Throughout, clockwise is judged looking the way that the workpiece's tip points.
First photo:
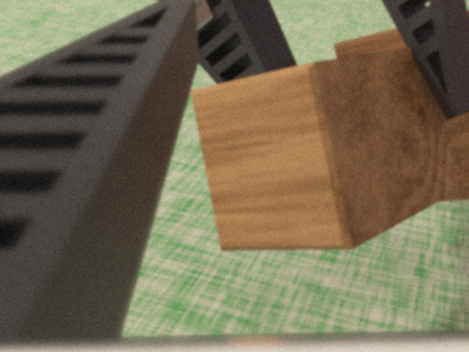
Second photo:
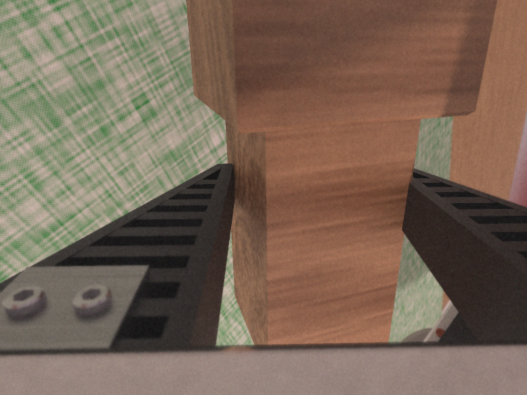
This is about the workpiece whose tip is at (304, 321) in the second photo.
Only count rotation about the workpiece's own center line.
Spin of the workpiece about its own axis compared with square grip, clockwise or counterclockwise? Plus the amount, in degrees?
17.3° counterclockwise
